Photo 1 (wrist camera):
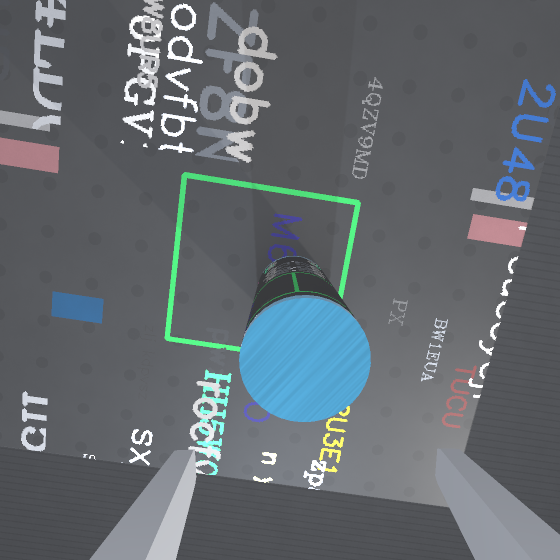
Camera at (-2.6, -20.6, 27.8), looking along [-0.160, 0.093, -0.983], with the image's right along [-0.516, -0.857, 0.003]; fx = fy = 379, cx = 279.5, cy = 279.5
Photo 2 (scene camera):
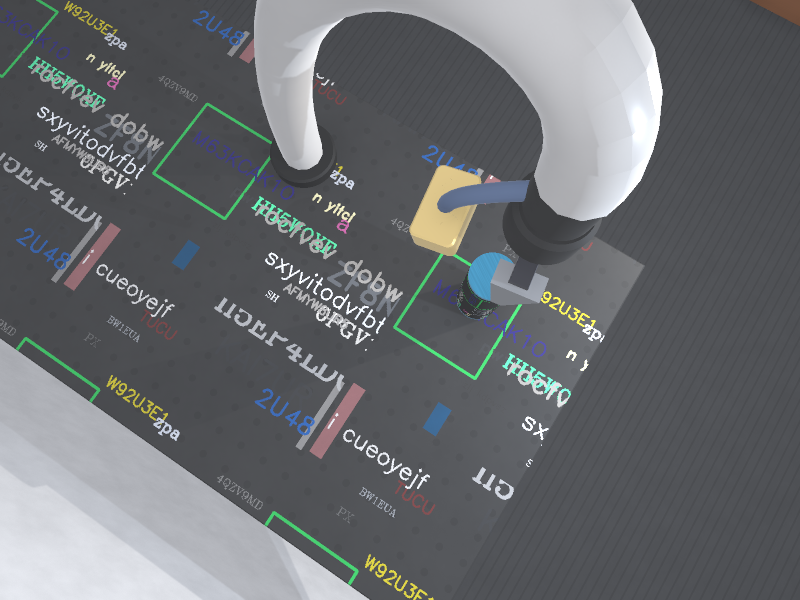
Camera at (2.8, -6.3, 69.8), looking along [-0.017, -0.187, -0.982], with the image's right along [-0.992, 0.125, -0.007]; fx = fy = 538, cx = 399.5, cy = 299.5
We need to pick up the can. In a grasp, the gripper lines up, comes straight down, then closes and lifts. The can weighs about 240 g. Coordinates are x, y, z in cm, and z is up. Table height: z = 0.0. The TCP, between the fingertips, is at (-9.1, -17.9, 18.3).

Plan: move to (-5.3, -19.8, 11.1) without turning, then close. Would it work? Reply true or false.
false
